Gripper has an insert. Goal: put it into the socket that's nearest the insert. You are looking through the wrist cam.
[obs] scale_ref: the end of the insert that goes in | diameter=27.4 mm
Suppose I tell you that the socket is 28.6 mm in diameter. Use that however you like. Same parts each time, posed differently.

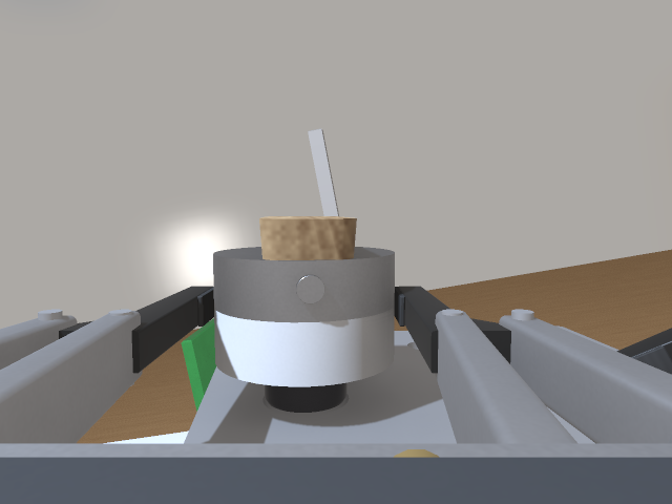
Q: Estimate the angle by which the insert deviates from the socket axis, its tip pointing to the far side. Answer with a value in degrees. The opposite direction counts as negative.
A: 0.0
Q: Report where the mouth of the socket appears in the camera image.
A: x=306, y=397
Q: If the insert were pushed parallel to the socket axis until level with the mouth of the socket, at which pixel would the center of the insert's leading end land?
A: x=306, y=397
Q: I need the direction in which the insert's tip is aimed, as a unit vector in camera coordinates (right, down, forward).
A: [0.00, 1.00, 0.08]

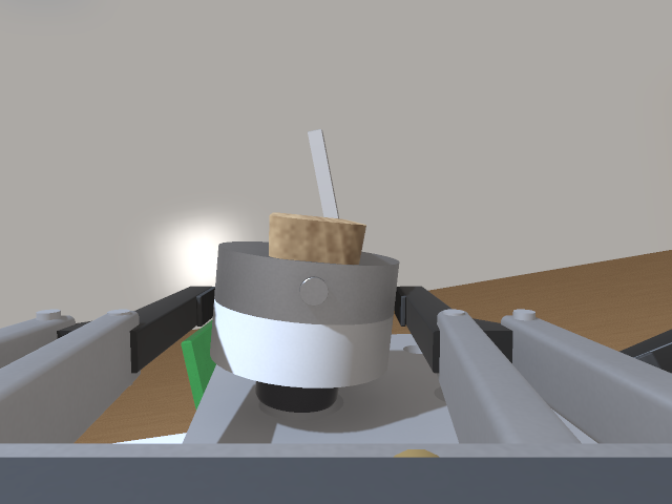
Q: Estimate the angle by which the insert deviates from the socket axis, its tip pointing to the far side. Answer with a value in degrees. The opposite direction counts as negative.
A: 0.7
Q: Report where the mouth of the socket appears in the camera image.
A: x=301, y=402
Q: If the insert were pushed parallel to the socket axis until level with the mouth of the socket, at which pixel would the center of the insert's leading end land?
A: x=296, y=404
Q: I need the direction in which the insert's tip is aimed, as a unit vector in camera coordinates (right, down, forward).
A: [-0.10, 0.99, 0.08]

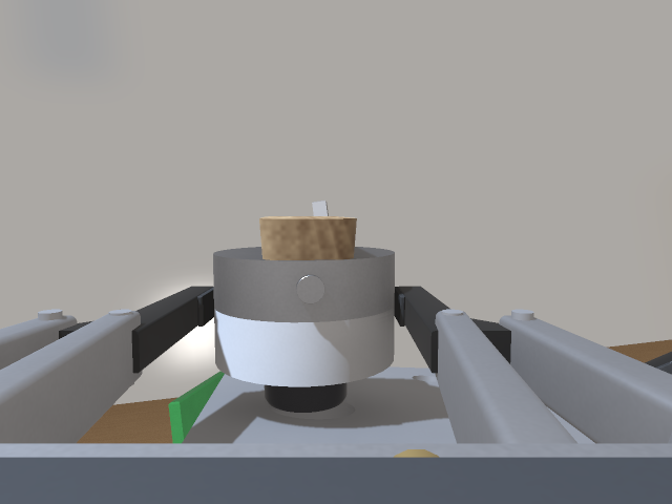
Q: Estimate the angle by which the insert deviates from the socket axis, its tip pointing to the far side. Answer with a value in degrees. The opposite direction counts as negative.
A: 8.6
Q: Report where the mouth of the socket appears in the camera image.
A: x=311, y=407
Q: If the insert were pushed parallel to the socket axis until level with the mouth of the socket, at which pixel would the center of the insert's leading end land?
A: x=305, y=405
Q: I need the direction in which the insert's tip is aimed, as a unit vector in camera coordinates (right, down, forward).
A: [0.00, 1.00, 0.08]

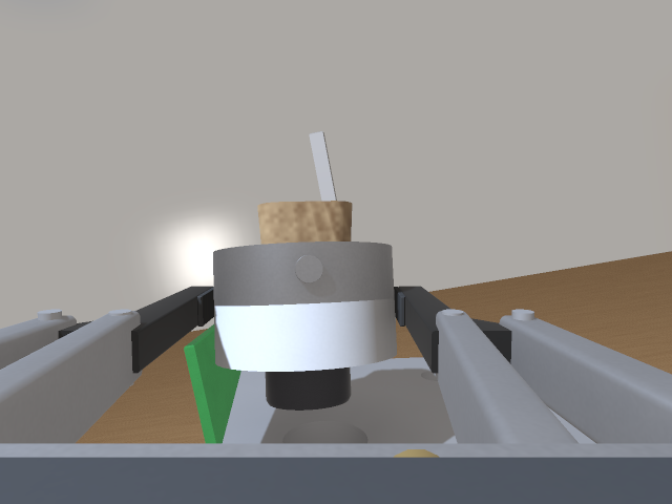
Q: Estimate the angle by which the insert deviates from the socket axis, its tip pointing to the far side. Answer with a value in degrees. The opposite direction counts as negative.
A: -9.1
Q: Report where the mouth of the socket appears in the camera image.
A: x=325, y=439
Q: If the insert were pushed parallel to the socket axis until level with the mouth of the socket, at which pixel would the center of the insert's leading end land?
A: x=309, y=446
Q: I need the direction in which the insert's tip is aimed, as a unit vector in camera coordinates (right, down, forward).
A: [0.04, 1.00, -0.08]

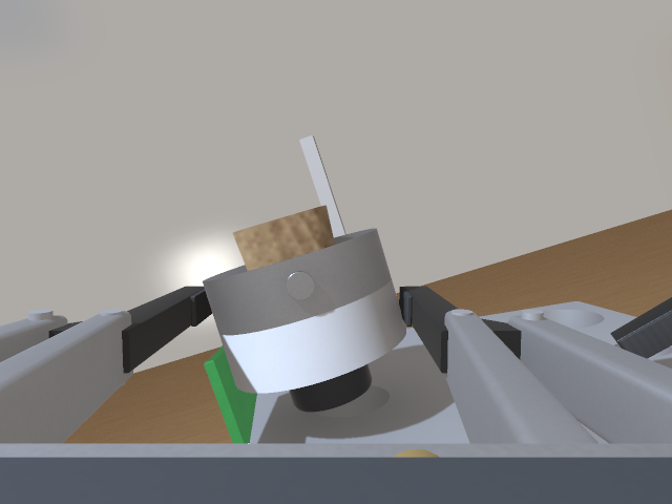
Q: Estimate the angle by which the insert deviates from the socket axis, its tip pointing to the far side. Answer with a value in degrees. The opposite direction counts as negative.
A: -0.7
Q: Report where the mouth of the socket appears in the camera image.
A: x=349, y=399
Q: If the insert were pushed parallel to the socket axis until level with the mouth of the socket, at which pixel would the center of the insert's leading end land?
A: x=336, y=414
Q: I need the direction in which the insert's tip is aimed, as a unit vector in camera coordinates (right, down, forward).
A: [0.29, 0.96, 0.07]

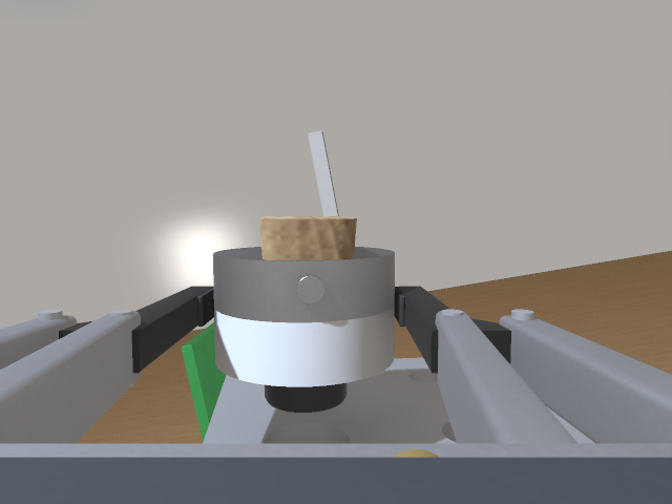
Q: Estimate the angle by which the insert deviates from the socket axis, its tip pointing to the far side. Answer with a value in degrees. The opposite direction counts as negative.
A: 0.0
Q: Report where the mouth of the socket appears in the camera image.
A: x=306, y=441
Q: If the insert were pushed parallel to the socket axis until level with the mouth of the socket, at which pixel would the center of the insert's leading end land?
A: x=306, y=438
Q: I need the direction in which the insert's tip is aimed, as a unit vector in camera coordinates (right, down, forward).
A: [0.00, 1.00, 0.08]

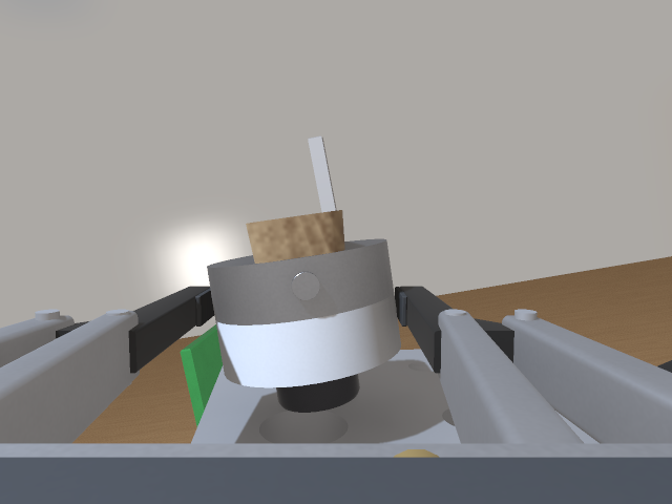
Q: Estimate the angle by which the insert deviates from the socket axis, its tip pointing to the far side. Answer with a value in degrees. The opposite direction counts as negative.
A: -0.6
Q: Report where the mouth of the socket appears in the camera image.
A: x=303, y=426
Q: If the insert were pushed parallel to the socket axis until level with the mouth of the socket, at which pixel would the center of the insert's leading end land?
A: x=319, y=420
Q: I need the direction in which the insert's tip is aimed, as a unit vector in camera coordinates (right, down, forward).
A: [0.14, 0.99, 0.07]

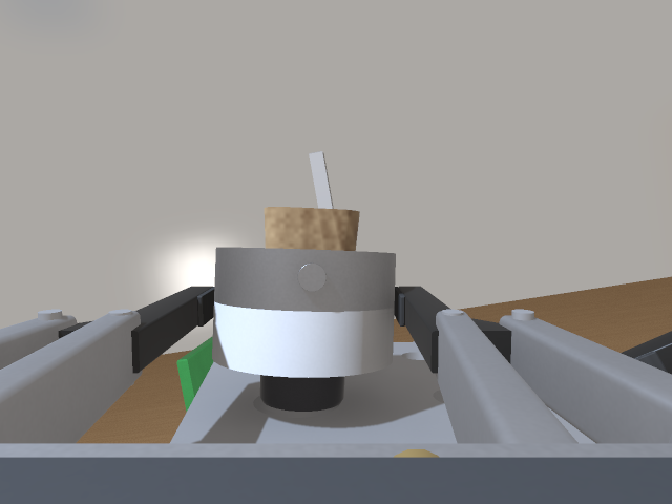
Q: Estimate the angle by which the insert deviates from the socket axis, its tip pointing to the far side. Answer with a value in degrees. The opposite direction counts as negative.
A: -2.8
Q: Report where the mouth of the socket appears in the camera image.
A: x=297, y=401
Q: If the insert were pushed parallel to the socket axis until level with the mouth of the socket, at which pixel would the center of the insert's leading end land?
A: x=302, y=403
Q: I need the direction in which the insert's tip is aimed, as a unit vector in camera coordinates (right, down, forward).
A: [-0.03, 1.00, -0.02]
